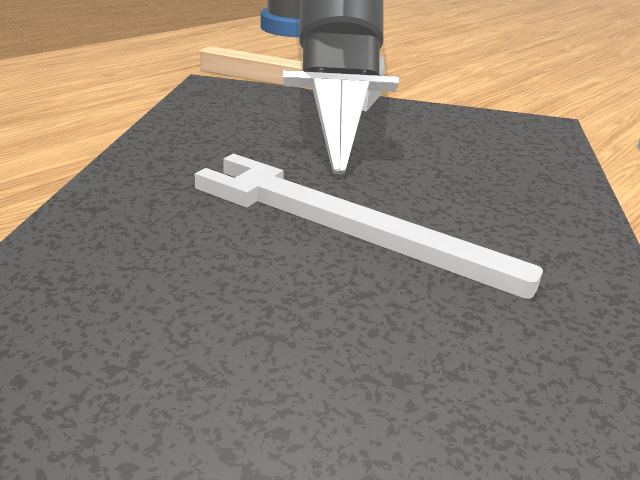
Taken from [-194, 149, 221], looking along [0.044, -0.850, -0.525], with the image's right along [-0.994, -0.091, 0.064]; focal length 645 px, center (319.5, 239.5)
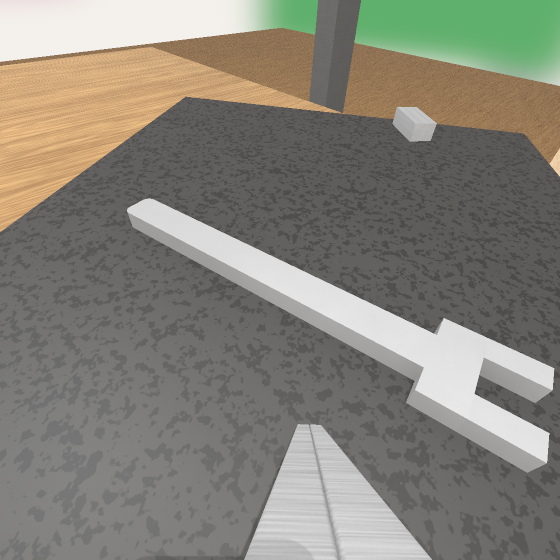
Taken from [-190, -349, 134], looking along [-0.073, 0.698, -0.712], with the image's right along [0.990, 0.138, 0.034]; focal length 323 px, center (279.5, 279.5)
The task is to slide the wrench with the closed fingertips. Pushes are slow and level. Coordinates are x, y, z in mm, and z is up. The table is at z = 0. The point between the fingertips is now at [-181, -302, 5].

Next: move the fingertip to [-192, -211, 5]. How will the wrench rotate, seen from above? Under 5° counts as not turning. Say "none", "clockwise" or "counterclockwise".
none

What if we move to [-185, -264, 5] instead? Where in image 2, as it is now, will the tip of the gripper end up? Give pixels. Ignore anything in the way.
[306, 348]

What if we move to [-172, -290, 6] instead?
[334, 403]

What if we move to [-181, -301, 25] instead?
[314, 410]

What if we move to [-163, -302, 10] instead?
[360, 436]

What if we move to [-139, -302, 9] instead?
[425, 447]
